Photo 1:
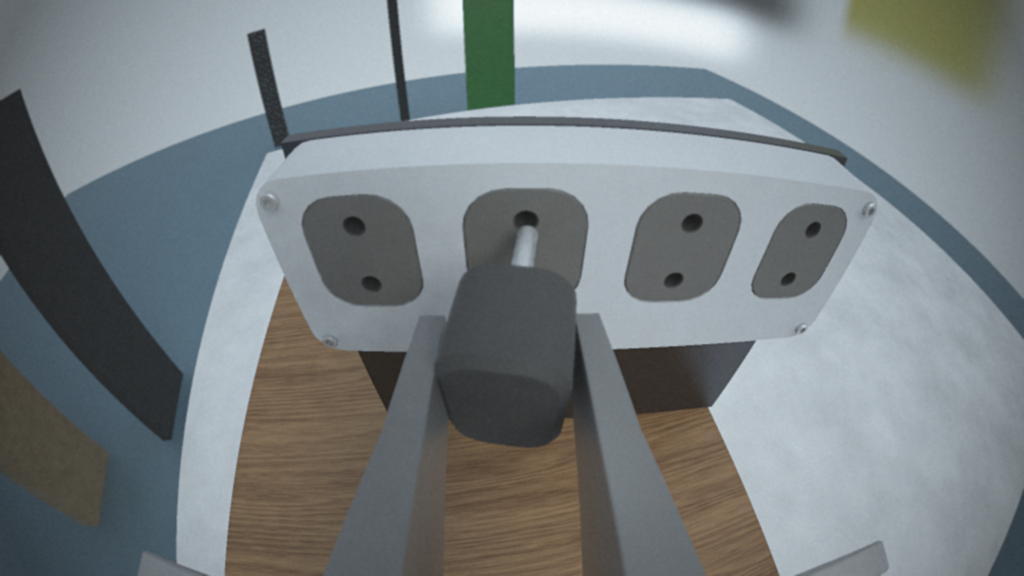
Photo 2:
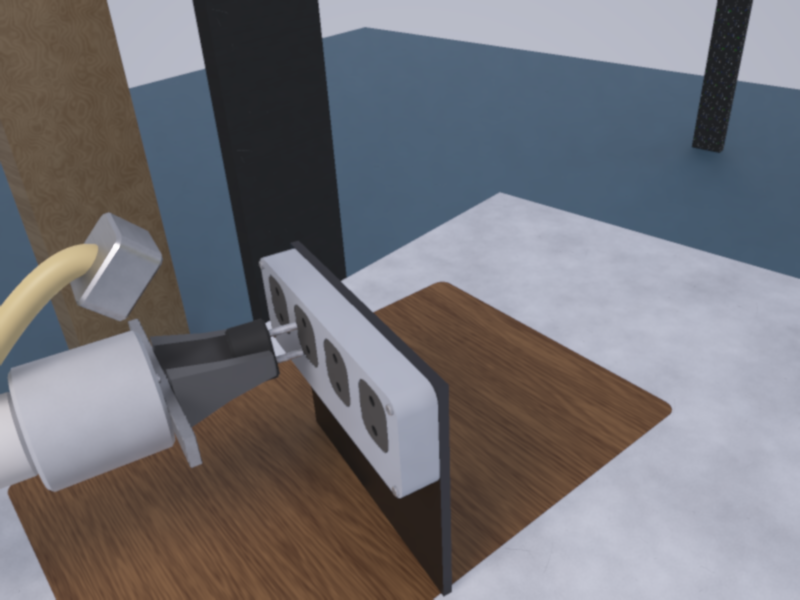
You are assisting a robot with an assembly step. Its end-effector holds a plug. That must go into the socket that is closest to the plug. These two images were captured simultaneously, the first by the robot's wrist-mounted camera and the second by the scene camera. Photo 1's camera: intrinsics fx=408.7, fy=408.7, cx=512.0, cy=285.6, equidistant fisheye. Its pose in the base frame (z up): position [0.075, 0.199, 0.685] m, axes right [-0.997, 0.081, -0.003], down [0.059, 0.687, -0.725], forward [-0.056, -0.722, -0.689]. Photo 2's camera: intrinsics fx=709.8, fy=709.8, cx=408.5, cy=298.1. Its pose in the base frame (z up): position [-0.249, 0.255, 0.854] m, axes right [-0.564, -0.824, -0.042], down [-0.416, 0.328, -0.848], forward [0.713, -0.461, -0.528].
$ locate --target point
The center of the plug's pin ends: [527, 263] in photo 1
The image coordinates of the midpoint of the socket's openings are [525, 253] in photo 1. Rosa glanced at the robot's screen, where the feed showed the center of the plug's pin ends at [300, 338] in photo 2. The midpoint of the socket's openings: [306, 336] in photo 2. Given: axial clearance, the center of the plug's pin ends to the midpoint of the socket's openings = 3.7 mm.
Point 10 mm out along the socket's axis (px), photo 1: [527, 281]
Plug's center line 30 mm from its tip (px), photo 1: [508, 373]
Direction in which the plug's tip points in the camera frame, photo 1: [0.14, -0.73, 0.67]
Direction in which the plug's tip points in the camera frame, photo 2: [0.92, -0.28, 0.26]
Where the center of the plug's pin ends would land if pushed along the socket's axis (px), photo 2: [306, 336]
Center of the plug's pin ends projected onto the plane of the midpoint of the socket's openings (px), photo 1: [526, 253]
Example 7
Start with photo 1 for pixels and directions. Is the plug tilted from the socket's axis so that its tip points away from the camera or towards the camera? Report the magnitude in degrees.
Towards, 3°
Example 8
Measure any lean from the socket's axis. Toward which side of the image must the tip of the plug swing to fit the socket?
Left
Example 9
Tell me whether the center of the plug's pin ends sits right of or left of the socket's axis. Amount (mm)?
0 mm
